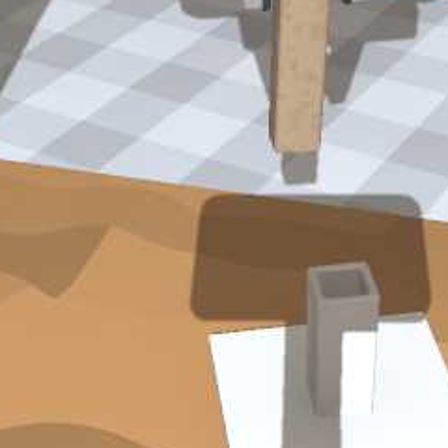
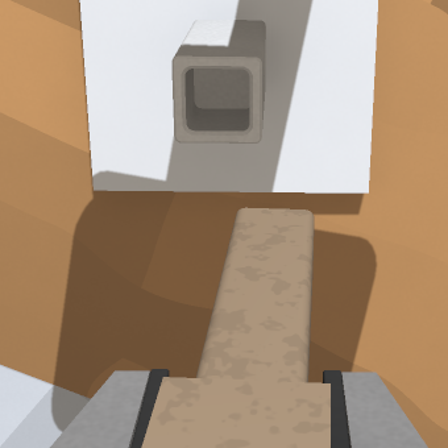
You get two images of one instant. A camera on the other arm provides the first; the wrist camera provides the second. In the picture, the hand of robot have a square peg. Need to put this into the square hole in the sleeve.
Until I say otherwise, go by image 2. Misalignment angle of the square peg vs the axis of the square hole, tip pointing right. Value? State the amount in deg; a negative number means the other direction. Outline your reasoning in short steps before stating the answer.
Tip at (275, 243)
30 mm back along its center line: (258, 363)
If it were straight, that would be at (273, 353)
The difference has a component of 13.0 px left
At about 8.82 px/mm, that's 13.0 / 8.82 = 1.5 mm
Its tail end leans asin(1.5 / 30) = 3° that way, so its tip points right
Answer: 3
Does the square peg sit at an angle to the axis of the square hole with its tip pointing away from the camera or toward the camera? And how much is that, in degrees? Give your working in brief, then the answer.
If it were straight, the square peg would be seen about 24° from end-on
It's seen about 27° from end-on
Its tail end leans 27 - 24 = 3° away from the camera, so its tip points toward the camera
Answer: 3° toward
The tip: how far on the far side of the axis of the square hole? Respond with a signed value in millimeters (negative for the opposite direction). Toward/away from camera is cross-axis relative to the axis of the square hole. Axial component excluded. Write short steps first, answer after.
Image 2: tip at (275, 243), square hole at (217, 101)
Image 1: tip at (293, 142), square hole at (343, 281)
Let g be the gap along the axis, d the offset away from image 2's camera, and s the offset to the right in image 2
s ≈ 12.1 mm
In image 2 it looks 17.6 mm out along the axis: 0.26 g + 0.95 d - 0.14 s = 17.6
In image 1 it looks 33.6 mm out along the axis: 0.8 g + 0.6 d - 0.06 s = 33.6
Solving: g = 34.8 mm, d = 10.8 mm
Answer: 10.8
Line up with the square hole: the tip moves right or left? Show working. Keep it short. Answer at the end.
Tip at (275, 243), square hole at (217, 101)
Gap along the axis ≈ 35.0 mm
Pushed straight in, it lands at (276, 165)
Its miss has a component of 66.5 px right
Scale that way ≈ 5.48 px/mm
Offset = 66.5 / 5.48 = 12.1 mm
Answer: left
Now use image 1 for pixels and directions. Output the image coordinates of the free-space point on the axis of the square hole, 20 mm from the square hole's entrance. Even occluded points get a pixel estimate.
(345, 216)
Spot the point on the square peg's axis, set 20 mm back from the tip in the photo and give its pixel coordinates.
(297, 64)
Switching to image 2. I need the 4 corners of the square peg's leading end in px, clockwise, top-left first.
(236, 206), (314, 209), (312, 278), (236, 275)
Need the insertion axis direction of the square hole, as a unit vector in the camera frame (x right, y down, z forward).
[-0.01, -0.35, 0.94]
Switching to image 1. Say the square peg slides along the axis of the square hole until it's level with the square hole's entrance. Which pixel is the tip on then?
(293, 258)
